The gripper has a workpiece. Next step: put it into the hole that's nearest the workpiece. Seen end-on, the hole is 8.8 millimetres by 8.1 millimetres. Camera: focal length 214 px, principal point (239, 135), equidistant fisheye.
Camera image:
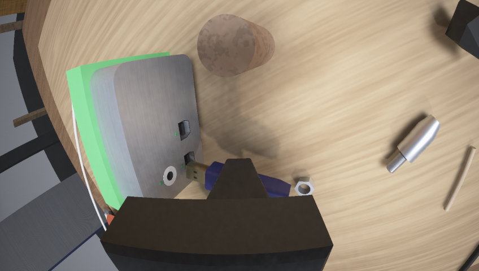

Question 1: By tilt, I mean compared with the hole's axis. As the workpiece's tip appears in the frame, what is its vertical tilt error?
Tip tilted up
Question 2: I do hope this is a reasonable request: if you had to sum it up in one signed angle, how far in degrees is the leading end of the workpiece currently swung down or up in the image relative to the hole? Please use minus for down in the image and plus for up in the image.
+5.9°
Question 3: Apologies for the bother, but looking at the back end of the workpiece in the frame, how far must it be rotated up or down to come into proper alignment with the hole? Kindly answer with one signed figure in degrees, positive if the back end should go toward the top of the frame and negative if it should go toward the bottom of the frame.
+5.9°
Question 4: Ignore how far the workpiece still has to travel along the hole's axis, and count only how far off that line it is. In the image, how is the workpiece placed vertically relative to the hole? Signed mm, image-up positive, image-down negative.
-4.3 mm
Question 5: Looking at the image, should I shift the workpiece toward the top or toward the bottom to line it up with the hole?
Shift it toward the top of the image.
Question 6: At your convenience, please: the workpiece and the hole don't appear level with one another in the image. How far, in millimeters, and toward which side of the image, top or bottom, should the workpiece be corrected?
Toward the top, 4.3 mm
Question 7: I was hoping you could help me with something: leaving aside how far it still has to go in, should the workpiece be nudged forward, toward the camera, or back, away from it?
back
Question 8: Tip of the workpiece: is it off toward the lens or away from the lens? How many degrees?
Toward the lens, 10.3°
